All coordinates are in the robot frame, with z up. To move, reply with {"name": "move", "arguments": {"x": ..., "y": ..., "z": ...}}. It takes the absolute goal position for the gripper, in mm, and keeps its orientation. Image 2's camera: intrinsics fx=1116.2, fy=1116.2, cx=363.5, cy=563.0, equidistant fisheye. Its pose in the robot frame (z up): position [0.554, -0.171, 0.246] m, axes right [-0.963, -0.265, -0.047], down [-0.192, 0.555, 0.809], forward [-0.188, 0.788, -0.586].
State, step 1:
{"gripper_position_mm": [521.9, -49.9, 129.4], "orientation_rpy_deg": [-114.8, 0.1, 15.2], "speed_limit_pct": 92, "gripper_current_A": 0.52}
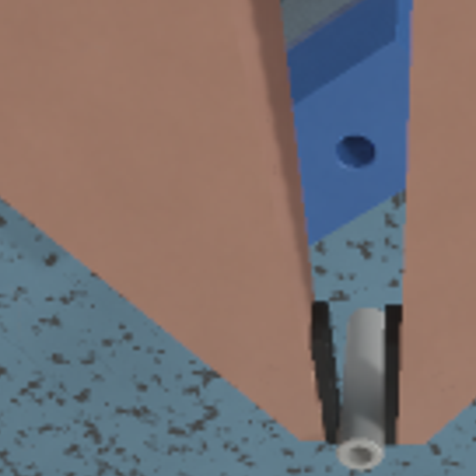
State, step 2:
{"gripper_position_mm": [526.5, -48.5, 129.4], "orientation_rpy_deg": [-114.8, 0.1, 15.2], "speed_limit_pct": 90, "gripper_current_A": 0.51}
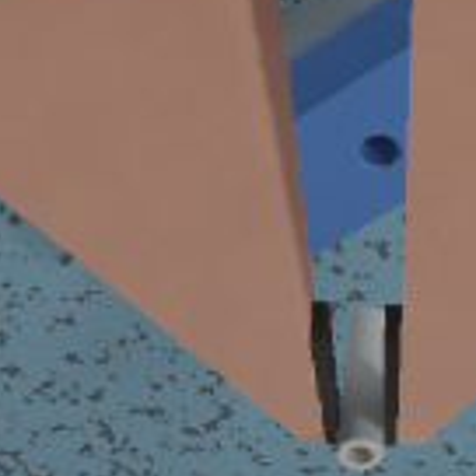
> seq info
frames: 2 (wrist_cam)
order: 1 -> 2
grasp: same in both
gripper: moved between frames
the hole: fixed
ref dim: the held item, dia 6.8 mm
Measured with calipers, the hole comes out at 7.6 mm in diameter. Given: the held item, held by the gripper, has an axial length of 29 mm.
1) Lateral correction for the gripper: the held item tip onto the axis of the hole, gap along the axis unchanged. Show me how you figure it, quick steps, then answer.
Now at [526.5, -48.5, 129.4]
Move by [0.0, -0.1, 0.0]
x: 526.5 + 0.0 = 526.5
y: -48.5 - 0.1 = -48.6
z: 129.4 + 0.0 = 129.4
So: {"name": "move", "arguments": {"x": 526.5, "y": -48.6, "z": 129.4}}
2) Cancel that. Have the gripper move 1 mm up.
{"name": "move", "arguments": {"x": 526.5, "y": -48.5, "z": 130.4}}
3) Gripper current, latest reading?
0.51 A
